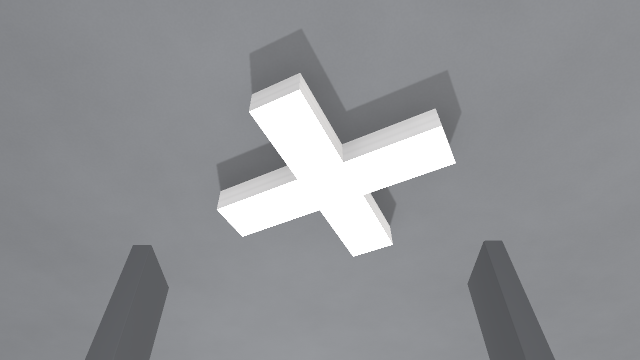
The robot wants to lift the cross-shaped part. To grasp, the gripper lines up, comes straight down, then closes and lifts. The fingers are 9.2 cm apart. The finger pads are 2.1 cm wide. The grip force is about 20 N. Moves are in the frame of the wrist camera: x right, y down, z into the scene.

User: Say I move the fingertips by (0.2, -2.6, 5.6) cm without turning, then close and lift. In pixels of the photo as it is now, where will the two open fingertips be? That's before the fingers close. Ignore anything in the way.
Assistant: (213, 179) and (433, 177)

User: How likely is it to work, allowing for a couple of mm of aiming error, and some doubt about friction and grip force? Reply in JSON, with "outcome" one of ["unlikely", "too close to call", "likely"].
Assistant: {"outcome": "likely"}

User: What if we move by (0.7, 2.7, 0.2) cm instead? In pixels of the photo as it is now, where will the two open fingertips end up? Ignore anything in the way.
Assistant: (186, 359) and (496, 354)

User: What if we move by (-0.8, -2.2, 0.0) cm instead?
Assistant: (132, 193) and (446, 189)

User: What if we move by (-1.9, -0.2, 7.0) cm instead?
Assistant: (173, 233) and (379, 231)

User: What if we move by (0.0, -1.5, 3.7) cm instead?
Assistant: (195, 207) and (440, 204)
